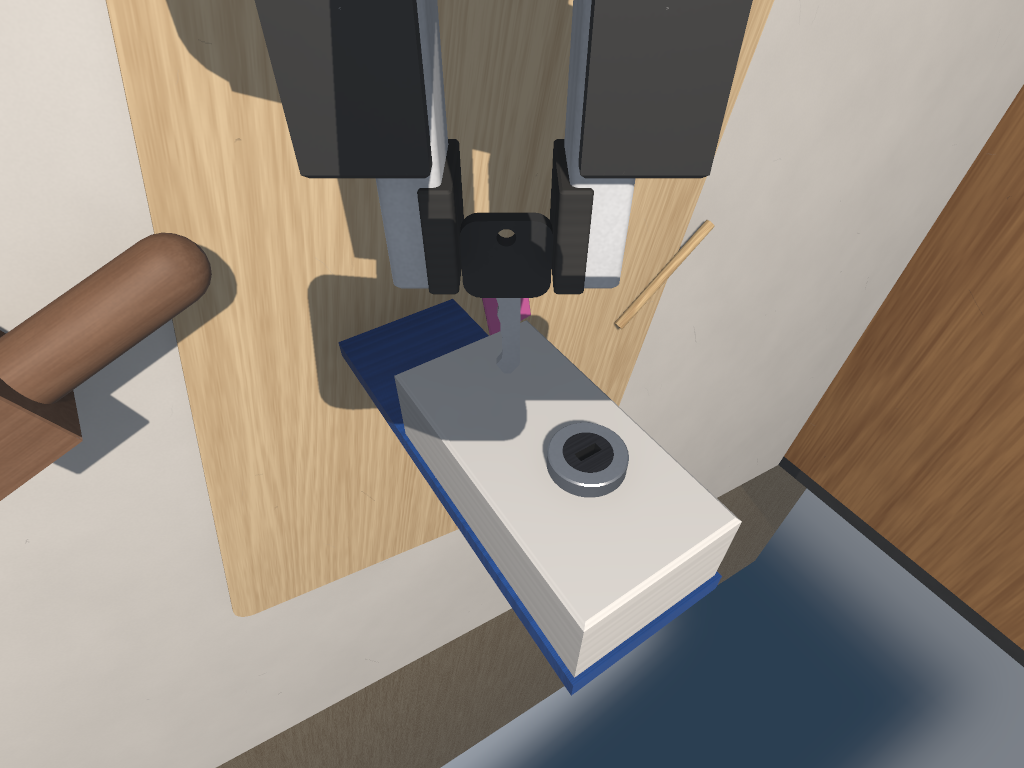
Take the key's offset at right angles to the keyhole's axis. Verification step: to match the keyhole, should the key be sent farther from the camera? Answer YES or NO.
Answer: NO
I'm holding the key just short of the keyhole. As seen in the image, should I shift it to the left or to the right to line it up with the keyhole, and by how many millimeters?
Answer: To the right, 20.8 mm
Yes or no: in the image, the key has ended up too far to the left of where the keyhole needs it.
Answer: Yes
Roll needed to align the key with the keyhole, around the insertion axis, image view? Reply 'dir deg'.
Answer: ccw 33
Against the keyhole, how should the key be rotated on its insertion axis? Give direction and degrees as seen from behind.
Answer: Anticlockwise 33°
